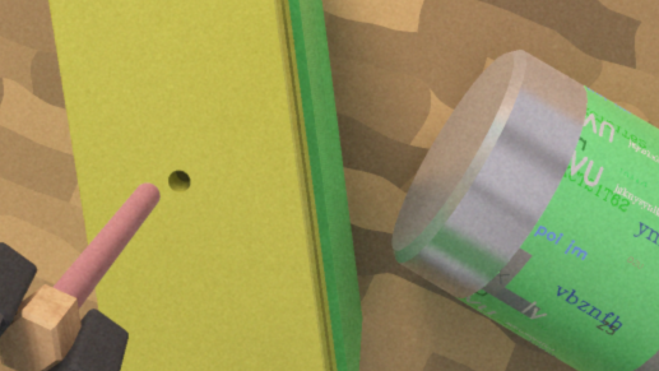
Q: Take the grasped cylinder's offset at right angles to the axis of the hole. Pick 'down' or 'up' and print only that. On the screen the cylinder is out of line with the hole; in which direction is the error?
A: up
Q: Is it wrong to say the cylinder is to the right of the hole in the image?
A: No
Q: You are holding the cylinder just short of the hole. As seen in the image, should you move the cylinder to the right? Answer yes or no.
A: No
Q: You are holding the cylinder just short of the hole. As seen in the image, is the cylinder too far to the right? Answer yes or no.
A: Yes
